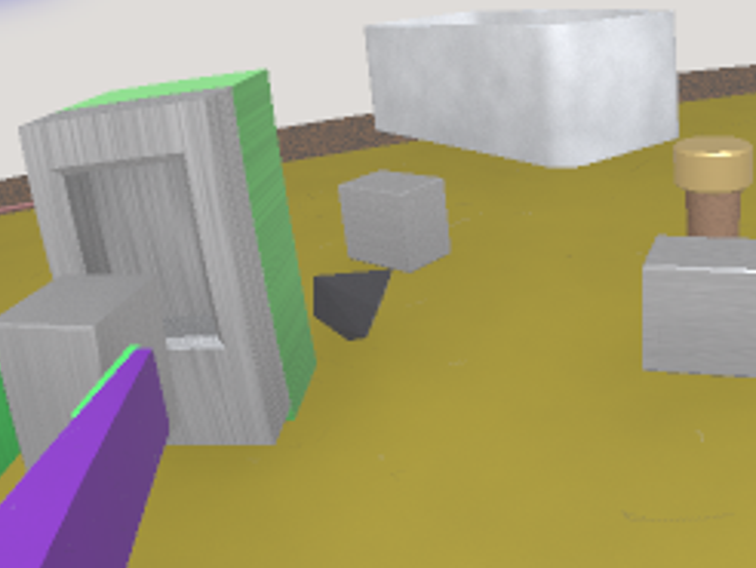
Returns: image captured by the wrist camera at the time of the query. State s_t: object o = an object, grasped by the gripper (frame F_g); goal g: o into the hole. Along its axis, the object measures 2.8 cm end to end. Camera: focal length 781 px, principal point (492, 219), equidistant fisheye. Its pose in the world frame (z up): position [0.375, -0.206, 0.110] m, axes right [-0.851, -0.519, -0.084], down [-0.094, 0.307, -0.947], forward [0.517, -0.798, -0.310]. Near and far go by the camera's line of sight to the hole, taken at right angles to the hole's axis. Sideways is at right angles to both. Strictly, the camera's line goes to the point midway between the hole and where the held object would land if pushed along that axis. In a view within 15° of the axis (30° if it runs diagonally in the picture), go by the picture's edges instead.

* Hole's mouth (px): (134, 259)
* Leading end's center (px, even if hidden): (121, 348)
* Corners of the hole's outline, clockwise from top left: (58, 177), (176, 163), (213, 339), (100, 344)
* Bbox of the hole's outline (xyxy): [58, 163, 213, 344]
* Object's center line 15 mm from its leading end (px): (89, 379)
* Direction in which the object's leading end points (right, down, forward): [-0.01, -0.24, 0.97]
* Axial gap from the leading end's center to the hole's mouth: 10 mm
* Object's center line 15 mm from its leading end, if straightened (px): (90, 384)
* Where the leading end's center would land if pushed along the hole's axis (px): (140, 326)

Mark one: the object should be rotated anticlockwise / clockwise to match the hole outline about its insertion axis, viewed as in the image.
anticlockwise

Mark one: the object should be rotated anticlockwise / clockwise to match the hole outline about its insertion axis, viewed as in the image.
anticlockwise

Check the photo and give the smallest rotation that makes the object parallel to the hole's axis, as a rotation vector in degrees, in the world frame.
[-4, -2, -1]

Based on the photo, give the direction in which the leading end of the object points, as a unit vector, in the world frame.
[0.54, -0.84, -0.07]

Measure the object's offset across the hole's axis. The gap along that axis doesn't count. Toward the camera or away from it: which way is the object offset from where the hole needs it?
Away

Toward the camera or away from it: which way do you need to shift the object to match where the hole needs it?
Toward

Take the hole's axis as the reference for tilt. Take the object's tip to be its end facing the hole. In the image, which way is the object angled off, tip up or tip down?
Tip down

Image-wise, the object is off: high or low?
Low

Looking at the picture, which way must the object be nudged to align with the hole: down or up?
Up

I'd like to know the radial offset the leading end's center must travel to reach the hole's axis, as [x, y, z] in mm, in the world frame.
[-2.3, -1.4, 15.2]

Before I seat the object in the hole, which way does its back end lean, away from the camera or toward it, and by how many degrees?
Toward the camera, by 3 degrees.

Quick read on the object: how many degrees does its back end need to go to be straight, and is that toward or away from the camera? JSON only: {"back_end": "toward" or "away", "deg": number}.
{"back_end": "away", "deg": 3}
